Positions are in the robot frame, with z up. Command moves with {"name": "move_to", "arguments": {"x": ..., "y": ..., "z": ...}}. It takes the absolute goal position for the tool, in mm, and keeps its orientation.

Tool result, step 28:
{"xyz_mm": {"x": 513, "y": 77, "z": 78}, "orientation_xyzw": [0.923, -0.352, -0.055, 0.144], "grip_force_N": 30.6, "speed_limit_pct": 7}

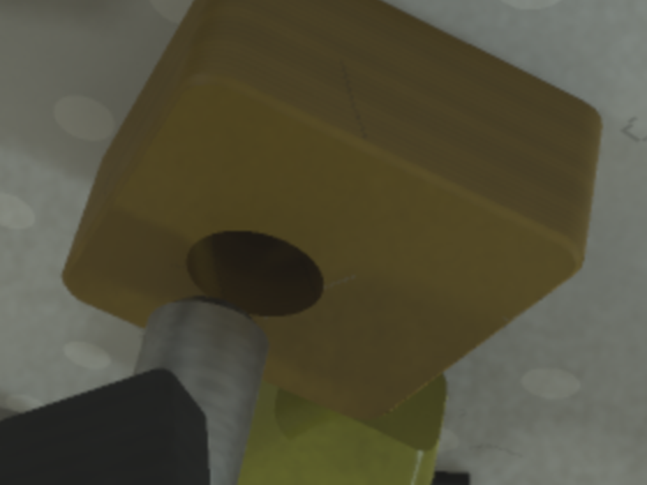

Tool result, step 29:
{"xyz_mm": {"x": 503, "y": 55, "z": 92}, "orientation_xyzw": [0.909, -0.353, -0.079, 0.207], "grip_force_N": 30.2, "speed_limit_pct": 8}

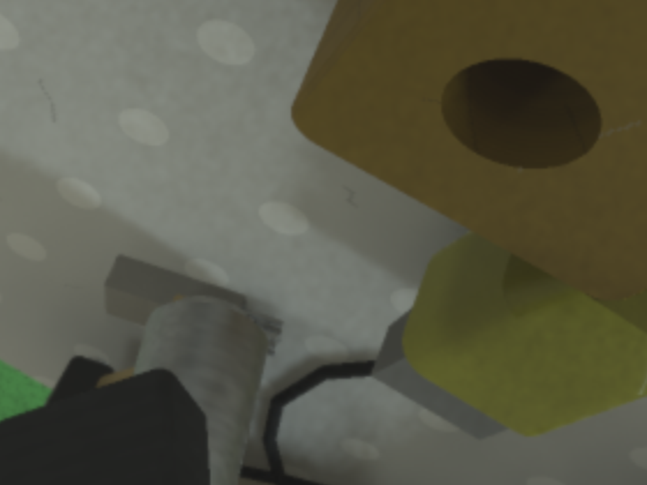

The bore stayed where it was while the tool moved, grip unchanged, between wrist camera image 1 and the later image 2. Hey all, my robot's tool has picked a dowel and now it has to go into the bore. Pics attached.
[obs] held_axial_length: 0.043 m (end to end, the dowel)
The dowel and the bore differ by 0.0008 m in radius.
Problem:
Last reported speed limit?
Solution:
8%
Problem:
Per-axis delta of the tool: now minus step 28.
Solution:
{"x": -10, "y": -22, "z": 14}
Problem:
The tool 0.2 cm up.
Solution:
{"name": "move_to", "arguments": {"x": 503, "y": 55, "z": 94}}
